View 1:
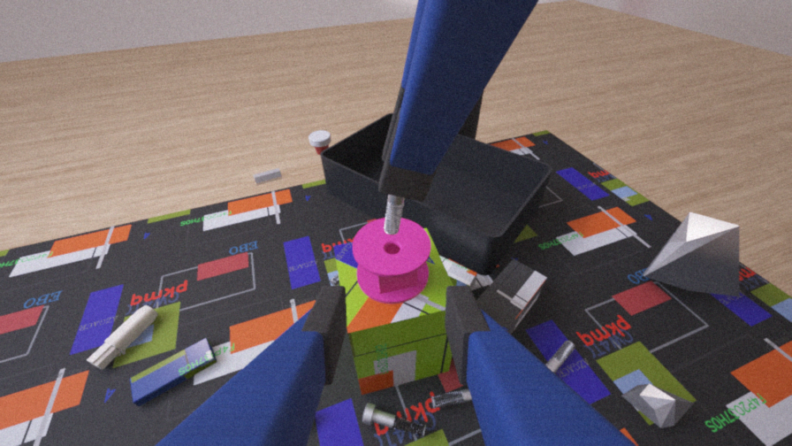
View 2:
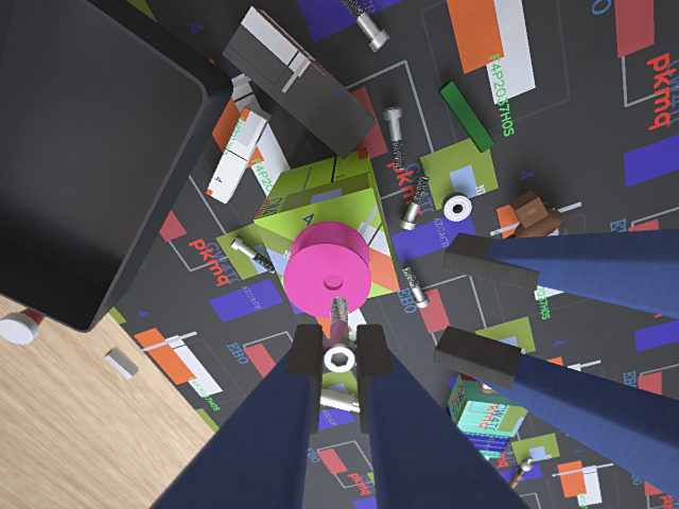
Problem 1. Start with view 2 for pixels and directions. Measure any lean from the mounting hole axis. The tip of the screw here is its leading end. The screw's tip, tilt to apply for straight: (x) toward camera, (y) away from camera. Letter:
x
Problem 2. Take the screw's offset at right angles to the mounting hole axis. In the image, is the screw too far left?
No
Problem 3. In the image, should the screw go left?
Yes
